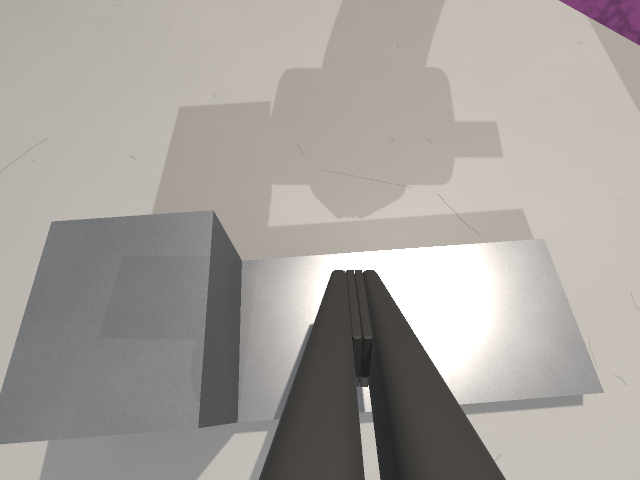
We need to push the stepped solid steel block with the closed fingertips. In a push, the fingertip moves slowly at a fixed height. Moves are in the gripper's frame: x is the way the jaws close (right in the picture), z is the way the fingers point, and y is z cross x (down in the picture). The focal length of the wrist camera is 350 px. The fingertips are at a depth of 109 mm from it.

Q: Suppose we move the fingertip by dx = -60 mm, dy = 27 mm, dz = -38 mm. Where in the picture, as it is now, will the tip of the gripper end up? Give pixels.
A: (125, 468)

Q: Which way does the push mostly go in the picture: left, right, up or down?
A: left

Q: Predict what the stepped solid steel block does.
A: It slides, and turns clockwise by about 20° (seen from above).
